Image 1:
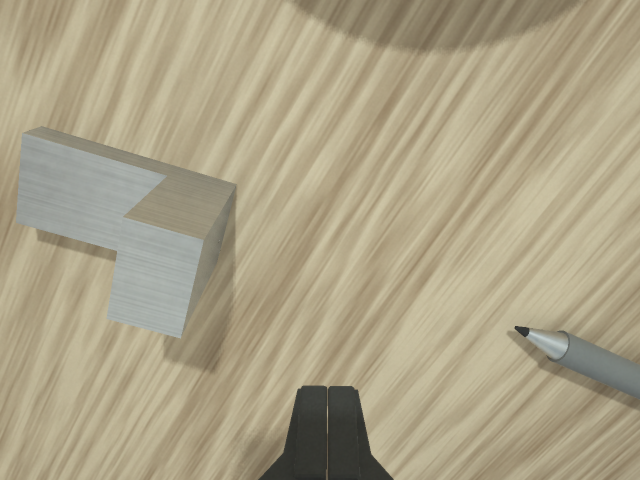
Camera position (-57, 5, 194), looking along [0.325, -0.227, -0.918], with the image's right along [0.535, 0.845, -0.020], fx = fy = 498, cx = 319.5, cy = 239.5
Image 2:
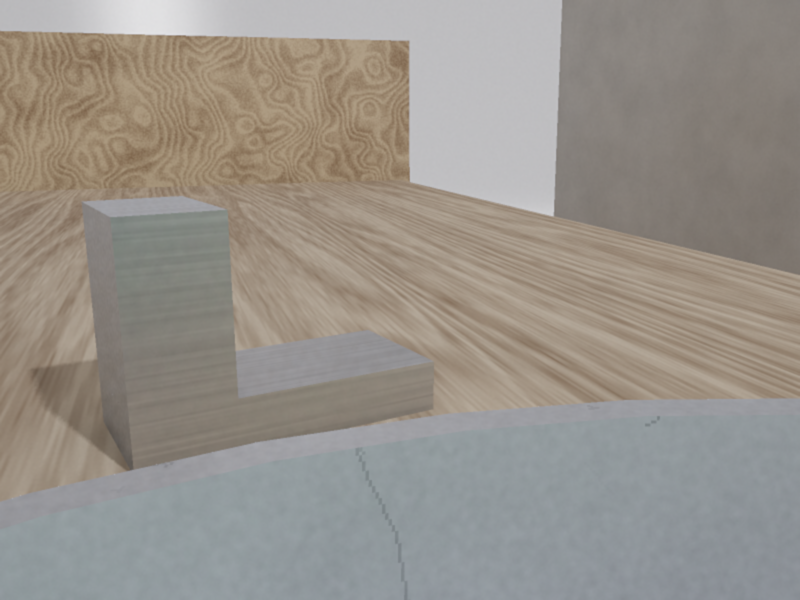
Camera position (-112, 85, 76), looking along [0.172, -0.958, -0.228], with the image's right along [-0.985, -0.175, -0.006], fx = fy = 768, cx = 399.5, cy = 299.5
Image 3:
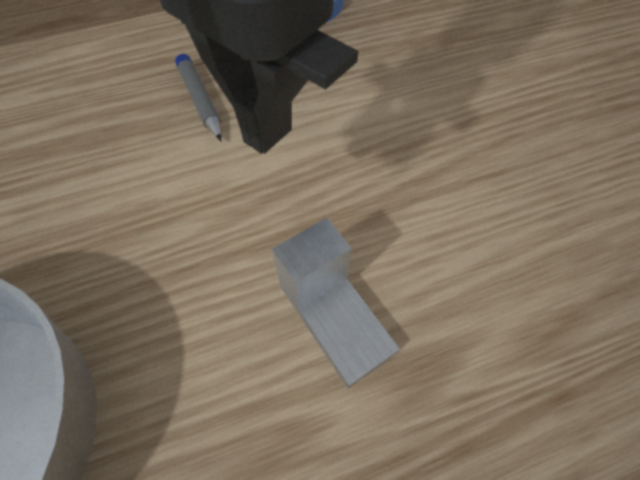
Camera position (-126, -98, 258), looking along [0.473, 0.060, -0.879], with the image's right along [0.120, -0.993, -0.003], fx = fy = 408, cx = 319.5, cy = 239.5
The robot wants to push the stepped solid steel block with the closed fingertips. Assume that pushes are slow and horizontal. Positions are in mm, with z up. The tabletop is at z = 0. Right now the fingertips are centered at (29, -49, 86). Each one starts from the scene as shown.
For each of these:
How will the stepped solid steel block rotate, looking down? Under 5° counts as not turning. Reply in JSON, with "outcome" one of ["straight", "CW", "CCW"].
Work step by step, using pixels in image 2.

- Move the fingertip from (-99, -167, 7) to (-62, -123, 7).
Center of mass: (216, 346)
Path: (493, 331) to (358, 365)
Looking along the push, its line passes 1 mm right of the center of mass.
That leaves almost no lever to turn it.
Answer: {"outcome": "straight"}

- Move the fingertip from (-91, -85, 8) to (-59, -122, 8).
Center of mass: (216, 346)
Path: (438, 416) to (345, 361)
Looking along the push, its line passes 40 mm right of the center of mass.
Pushing on the right turns it counterclockwise.
Answer: {"outcome": "CCW"}

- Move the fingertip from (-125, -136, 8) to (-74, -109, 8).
Center of mass: (216, 346)
Path: (575, 356) to (389, 377)
The line of the push goes through the center of mass.
That leaves almost no lever to turn it.
Answer: {"outcome": "straight"}
